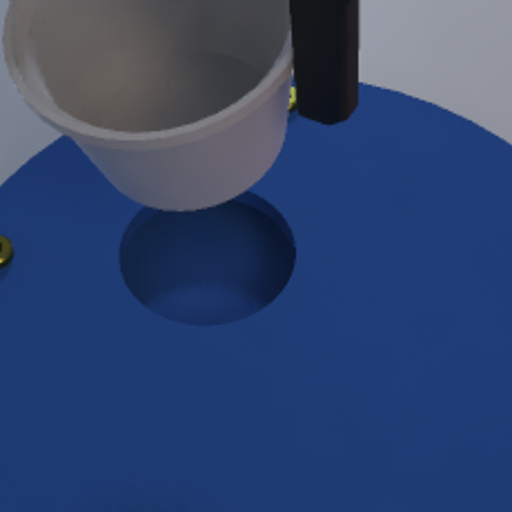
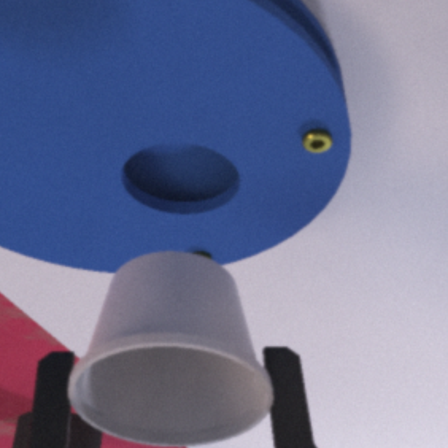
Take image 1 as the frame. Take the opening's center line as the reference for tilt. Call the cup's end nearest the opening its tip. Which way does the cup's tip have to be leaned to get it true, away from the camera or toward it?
Toward

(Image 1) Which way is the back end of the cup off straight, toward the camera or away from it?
Toward the camera, by 8°.

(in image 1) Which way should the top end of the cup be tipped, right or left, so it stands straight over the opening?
It should be tipped right.

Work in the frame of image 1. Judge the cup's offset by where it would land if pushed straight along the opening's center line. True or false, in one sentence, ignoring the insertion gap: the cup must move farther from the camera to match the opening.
True, it must move farther from the camera.

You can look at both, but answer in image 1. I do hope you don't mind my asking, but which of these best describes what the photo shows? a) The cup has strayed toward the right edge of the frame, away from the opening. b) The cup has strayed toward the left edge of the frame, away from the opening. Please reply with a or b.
b

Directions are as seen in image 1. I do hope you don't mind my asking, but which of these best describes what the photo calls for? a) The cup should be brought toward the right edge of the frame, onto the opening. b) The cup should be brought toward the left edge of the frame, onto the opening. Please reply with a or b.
a

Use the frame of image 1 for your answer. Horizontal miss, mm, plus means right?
-1 mm
